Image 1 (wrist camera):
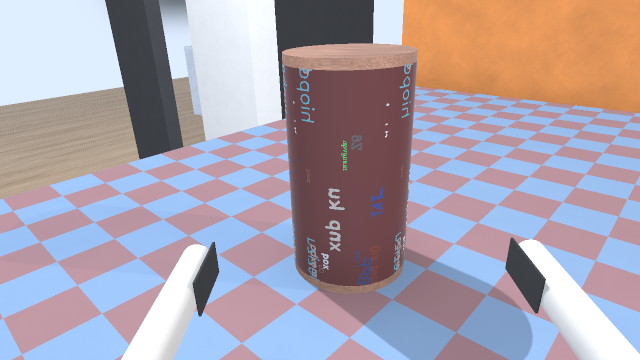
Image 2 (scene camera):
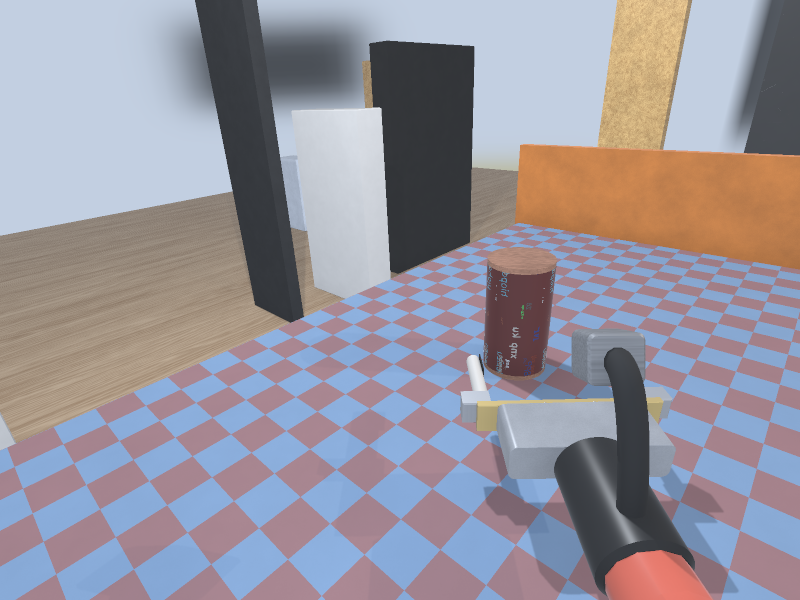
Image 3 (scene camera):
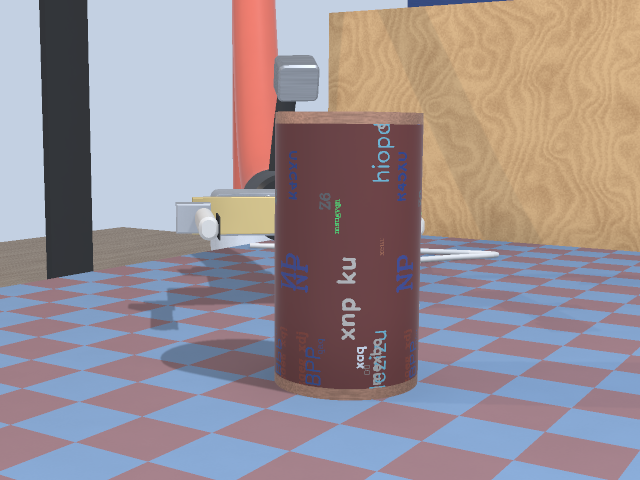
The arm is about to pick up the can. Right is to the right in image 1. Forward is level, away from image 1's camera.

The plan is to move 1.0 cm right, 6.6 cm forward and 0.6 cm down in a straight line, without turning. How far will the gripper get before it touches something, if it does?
All the way
